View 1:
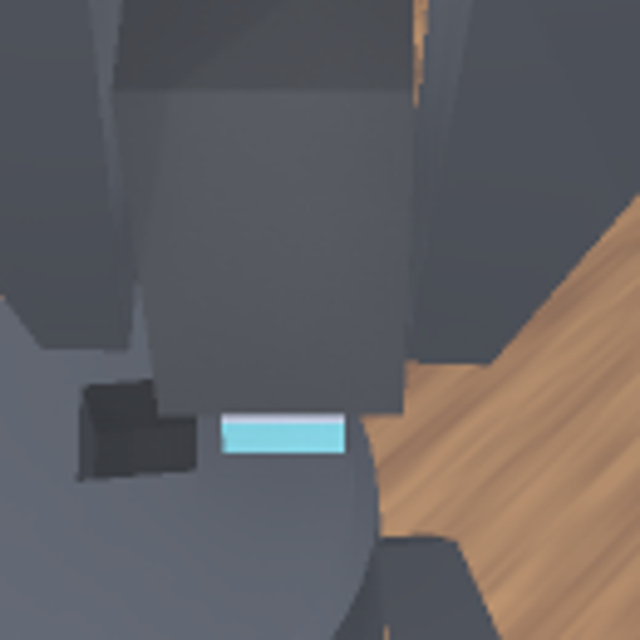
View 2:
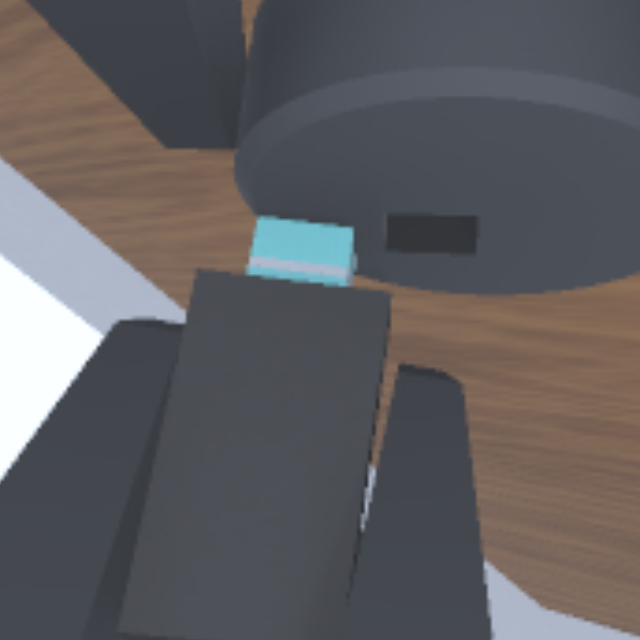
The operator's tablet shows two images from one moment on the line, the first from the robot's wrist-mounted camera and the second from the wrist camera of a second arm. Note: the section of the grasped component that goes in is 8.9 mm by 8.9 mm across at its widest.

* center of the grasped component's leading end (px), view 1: (285, 406)
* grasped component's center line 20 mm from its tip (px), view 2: (271, 446)

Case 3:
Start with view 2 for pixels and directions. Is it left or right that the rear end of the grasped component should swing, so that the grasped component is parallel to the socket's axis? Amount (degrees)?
4° right

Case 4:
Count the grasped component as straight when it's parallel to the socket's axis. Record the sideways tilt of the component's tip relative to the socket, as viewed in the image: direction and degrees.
Right, 4°
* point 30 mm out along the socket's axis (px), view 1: (59, 146)
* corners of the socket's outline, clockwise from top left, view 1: (80, 385), (196, 375), (197, 470), (77, 481)
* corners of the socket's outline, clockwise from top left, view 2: (380, 212), (477, 216), (476, 254), (384, 251)
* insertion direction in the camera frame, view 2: [0.01, -0.89, 0.45]
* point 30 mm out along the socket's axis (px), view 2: (410, 552)
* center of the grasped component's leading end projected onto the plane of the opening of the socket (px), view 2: (309, 228)
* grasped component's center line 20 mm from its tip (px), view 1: (276, 227)
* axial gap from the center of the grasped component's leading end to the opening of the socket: 1.3 mm
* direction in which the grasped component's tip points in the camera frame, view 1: [0.00, 0.60, 0.80]
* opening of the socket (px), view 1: (138, 427)
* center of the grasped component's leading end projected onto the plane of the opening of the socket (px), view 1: (287, 416)

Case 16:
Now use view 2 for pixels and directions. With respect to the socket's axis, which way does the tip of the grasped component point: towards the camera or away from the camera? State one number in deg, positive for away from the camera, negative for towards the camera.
0
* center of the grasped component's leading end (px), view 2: (308, 240)
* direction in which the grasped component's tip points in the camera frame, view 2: [0.08, -0.89, 0.46]
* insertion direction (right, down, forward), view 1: [0.07, 0.60, 0.79]
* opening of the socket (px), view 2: (429, 234)
